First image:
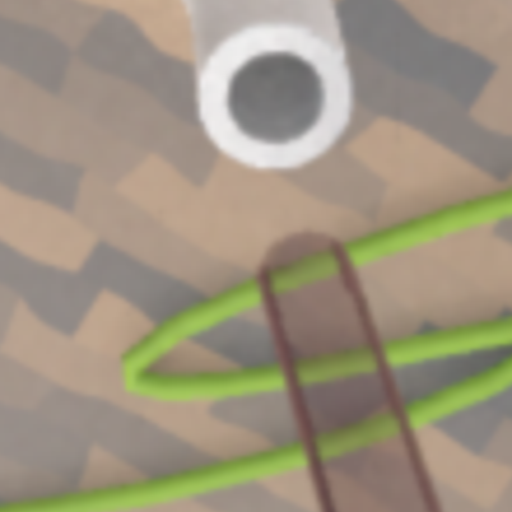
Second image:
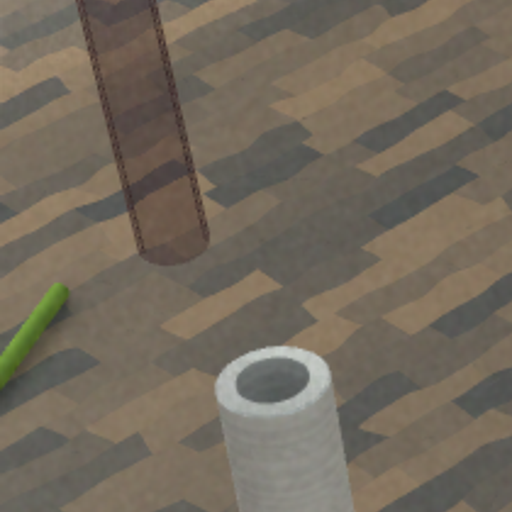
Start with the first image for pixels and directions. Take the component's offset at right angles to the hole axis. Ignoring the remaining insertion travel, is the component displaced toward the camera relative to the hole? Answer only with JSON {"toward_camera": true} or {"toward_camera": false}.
{"toward_camera": false}
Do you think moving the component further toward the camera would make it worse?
No
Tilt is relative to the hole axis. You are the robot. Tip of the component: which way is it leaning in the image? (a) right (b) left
b
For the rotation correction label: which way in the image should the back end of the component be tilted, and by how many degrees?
Left, 3.5°
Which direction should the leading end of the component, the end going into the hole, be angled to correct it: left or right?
right
